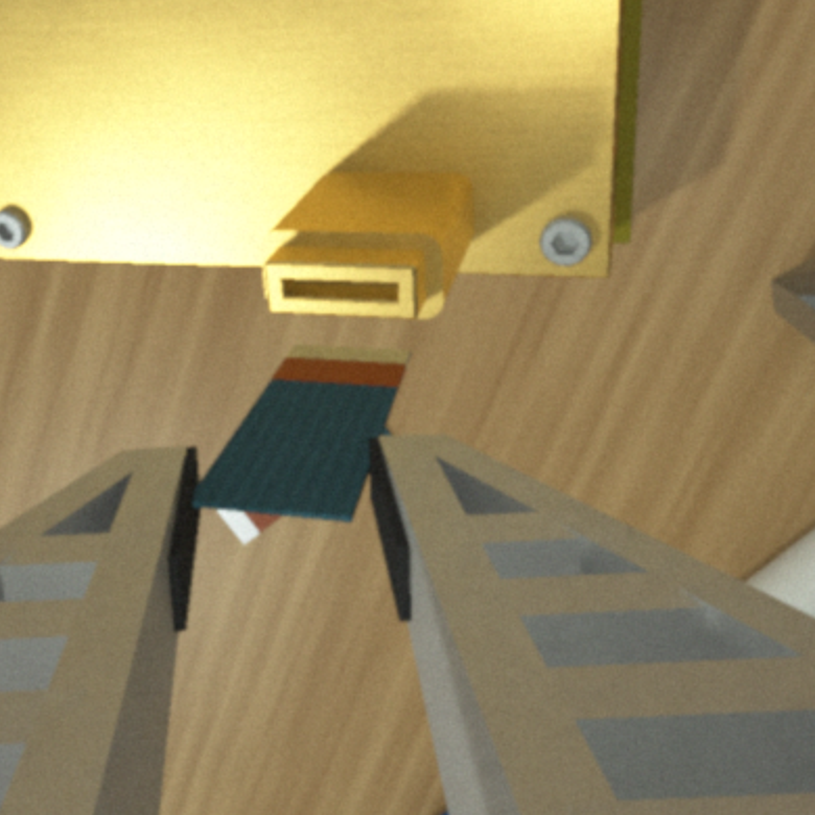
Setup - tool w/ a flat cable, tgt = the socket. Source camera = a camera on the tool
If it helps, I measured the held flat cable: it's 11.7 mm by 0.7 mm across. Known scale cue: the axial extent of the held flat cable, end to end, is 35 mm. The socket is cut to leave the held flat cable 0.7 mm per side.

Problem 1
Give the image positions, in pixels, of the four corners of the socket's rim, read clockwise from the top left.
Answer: (282, 280), (396, 284), (396, 301), (284, 297)

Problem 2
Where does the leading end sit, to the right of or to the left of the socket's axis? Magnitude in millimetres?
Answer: Right, 4.7 mm

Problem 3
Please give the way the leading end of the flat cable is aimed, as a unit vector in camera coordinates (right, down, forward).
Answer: [0.26, -0.29, 0.92]

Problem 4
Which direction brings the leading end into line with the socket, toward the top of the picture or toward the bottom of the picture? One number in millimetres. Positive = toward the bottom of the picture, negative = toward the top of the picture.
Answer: -0.5

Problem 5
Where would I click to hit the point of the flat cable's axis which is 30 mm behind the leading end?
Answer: (284, 479)

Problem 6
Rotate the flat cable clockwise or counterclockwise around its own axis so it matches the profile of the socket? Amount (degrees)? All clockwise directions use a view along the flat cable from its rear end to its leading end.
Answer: Counterclockwise, 2°

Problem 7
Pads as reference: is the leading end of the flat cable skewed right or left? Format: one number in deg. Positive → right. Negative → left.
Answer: 14

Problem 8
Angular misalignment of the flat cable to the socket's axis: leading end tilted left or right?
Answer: Left

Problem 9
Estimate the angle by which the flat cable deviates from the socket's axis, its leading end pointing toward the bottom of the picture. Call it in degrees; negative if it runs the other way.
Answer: 8

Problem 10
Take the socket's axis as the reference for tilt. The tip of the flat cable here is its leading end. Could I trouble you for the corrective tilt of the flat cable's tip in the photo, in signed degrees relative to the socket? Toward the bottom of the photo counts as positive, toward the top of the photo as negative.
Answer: -8°

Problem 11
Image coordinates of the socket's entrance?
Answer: (338, 291)

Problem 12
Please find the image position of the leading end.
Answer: (351, 350)

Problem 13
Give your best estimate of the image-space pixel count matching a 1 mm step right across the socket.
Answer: 8.7

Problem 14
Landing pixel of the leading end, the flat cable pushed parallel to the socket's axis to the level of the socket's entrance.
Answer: (380, 300)
